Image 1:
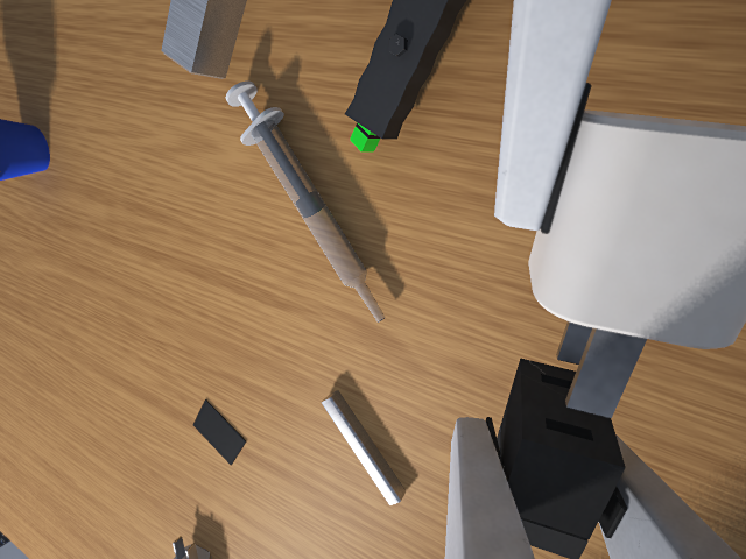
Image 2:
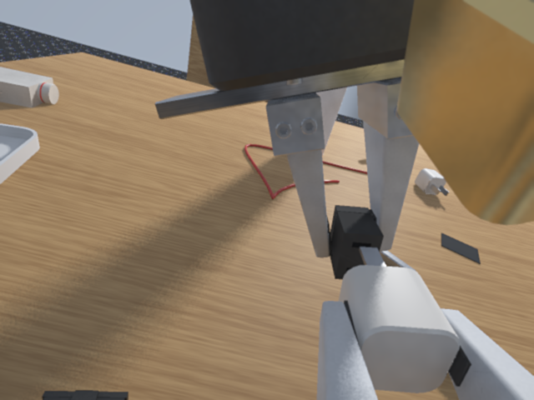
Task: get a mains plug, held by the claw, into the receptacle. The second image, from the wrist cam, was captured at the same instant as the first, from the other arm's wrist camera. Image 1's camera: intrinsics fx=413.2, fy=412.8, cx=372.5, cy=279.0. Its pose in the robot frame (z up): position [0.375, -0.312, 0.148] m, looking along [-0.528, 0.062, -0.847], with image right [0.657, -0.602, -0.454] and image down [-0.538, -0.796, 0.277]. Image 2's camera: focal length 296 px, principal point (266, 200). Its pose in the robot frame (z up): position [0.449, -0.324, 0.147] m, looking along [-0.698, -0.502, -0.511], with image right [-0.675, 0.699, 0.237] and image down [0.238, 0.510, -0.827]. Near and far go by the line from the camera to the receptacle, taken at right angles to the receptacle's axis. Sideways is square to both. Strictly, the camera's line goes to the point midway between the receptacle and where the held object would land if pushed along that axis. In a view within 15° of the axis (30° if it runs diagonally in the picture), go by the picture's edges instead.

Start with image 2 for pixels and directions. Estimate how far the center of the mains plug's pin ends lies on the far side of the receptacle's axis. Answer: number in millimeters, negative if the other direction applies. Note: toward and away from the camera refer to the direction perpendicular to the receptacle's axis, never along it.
-3.4
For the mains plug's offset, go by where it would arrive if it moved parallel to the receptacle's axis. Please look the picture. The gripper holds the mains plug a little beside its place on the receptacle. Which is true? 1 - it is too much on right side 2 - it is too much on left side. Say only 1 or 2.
1
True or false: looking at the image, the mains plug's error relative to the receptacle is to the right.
True
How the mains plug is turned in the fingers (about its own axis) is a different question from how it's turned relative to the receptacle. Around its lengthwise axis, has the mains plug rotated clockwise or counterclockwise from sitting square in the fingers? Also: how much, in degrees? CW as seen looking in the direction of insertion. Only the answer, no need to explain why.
0°
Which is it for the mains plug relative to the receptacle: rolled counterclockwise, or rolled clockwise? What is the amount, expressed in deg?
Counterclockwise, 1°
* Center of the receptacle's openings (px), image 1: (564, 404)
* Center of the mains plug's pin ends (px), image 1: (580, 384)
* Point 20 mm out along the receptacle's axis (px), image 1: (600, 309)
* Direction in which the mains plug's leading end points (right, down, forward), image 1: [-0.08, 0.89, 0.44]
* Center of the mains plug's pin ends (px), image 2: (364, 262)
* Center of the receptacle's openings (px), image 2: (358, 258)
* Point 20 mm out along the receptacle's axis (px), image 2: (371, 294)
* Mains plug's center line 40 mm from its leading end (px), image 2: (402, 360)
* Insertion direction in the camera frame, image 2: [0.05, -0.44, 0.90]
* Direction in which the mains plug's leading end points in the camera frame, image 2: [0.05, -0.44, 0.90]
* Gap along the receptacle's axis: 7.5 mm
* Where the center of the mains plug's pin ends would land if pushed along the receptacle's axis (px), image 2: (360, 250)
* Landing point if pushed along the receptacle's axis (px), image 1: (567, 418)
